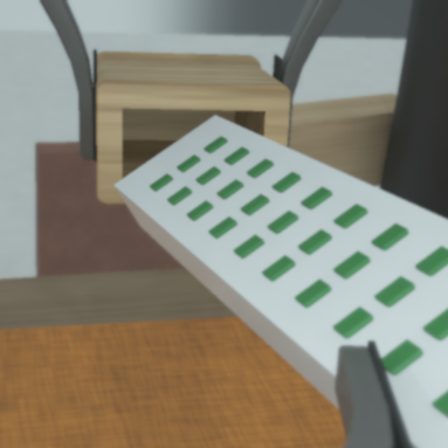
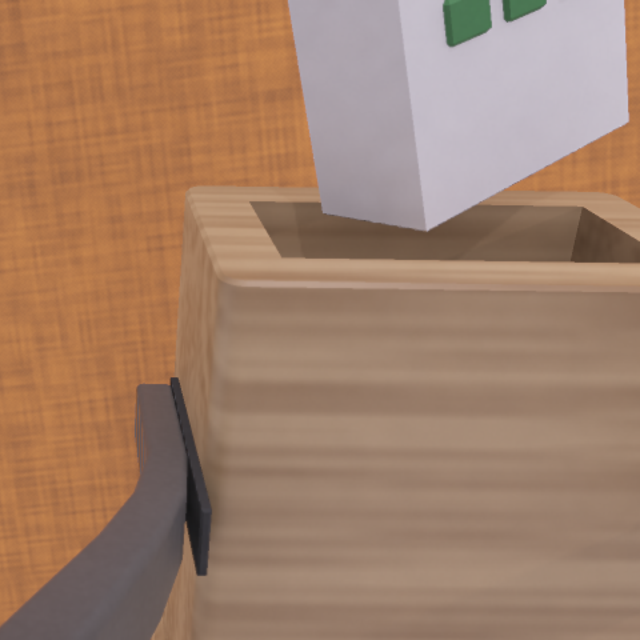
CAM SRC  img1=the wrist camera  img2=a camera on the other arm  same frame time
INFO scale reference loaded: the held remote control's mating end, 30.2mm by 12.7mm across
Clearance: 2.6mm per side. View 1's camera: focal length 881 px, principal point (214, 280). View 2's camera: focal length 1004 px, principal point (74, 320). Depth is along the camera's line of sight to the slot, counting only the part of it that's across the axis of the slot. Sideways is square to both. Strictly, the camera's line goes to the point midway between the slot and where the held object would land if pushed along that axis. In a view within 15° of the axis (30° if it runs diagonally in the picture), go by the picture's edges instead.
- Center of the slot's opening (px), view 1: (193, 145)
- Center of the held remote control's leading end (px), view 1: (177, 170)
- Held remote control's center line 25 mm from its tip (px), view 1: (215, 196)
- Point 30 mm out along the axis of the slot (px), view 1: (206, 173)
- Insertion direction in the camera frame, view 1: [-0.12, -0.35, 0.93]
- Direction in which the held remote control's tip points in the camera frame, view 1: [-0.37, -0.33, 0.87]
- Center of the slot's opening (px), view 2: (445, 229)
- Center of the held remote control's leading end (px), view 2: (477, 169)
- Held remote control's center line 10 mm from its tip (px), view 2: (467, 70)
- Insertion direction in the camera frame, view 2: [-0.02, 0.92, 0.39]
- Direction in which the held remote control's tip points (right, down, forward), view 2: [0.25, 0.89, 0.38]
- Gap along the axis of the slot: 4.8 mm
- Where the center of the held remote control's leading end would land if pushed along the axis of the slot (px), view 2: (469, 214)
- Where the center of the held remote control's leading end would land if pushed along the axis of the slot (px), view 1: (175, 166)
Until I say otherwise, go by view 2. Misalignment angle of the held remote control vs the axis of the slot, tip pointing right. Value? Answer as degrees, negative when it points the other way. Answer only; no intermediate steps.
14
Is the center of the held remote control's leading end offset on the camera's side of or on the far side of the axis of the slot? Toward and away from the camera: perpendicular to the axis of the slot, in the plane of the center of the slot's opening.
Far side
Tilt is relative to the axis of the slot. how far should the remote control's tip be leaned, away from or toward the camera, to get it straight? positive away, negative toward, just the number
-6°
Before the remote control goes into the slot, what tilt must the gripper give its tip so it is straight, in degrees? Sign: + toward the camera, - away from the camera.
+6°
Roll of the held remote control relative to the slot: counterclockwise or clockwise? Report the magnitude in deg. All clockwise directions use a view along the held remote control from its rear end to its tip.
32° counterclockwise
